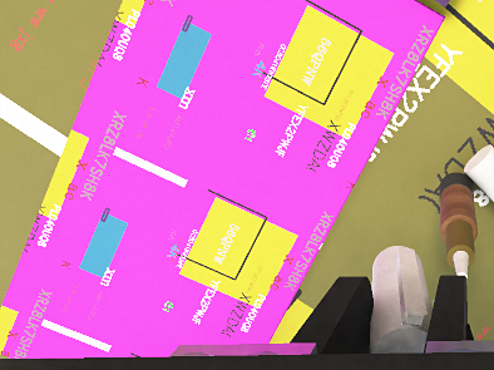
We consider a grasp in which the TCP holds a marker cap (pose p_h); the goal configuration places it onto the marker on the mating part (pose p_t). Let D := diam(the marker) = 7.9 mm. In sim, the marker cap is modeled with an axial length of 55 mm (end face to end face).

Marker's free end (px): (462, 276)
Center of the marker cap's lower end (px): (397, 269)
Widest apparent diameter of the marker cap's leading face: 50 px
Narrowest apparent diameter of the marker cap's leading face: 47 px
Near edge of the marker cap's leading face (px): (397, 245)
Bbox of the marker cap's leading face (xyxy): [372, 245, 422, 293]
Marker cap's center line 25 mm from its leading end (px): (400, 302)
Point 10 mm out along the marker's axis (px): (463, 296)
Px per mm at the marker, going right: 4.2
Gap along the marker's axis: 1 mm
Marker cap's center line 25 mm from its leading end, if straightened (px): (390, 324)
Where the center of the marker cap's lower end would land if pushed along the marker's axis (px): (397, 267)
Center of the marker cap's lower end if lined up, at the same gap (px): (462, 278)
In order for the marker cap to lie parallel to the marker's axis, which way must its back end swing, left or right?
Left
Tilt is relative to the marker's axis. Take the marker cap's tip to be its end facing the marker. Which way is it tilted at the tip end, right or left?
left
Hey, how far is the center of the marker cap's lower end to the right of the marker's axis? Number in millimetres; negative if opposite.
-15
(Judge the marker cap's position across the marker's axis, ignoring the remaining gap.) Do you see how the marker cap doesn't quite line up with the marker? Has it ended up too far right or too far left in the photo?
It's ended up too far left.
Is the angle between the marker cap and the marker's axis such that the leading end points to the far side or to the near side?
Far side
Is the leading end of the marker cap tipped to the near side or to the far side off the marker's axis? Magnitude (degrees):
11° to the far side
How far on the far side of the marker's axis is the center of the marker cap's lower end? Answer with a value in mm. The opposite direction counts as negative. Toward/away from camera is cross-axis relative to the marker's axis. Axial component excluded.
-2
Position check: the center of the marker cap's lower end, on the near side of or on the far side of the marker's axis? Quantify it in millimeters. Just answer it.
2 mm to the near side
